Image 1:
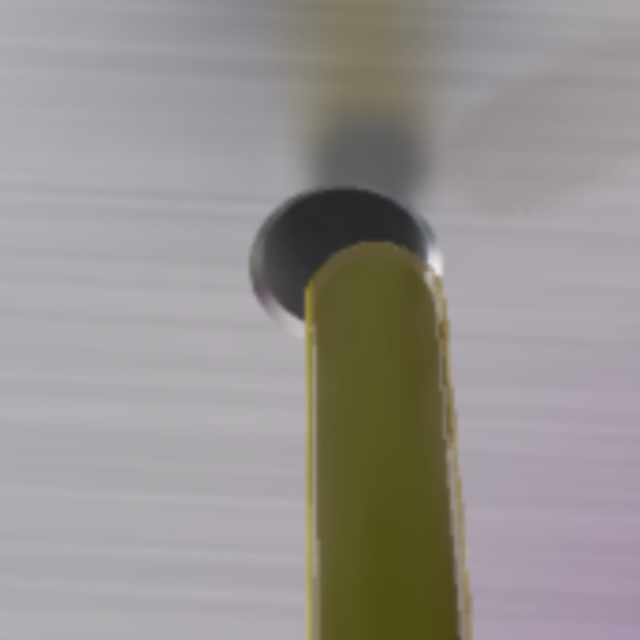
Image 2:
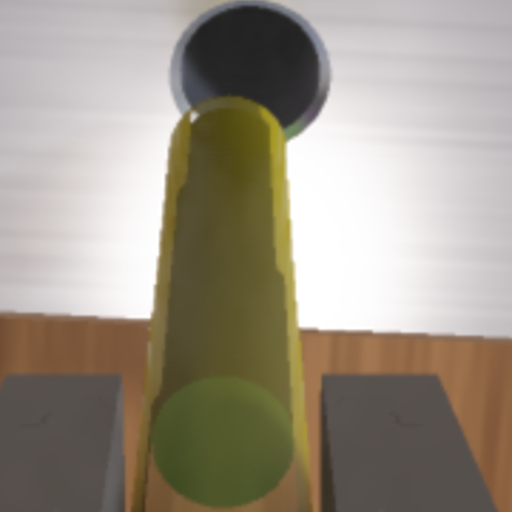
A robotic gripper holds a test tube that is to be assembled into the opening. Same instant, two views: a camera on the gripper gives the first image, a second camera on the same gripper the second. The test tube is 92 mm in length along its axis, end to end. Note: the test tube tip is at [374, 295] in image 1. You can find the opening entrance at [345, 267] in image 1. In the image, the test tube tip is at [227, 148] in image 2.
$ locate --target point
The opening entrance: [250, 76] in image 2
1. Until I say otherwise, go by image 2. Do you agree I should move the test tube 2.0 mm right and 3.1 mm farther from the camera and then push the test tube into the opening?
No. That move goes the wrong way. Tilt the test tube's rear end 3° farther from the camera, pivoting on its leading end. Shift the test tube 2.0 mm right and 3.1 mm closer to the camera. Then guide it straight in.
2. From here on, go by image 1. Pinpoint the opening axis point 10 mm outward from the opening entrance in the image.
[346, 339]
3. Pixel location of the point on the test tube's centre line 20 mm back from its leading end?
[382, 469]
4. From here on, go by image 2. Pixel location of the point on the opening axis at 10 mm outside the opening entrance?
[251, 118]
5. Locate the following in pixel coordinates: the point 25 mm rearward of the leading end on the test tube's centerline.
[225, 268]
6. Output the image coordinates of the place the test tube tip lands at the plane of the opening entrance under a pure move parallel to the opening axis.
[228, 108]
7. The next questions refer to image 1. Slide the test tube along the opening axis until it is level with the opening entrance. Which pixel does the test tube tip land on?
[371, 231]
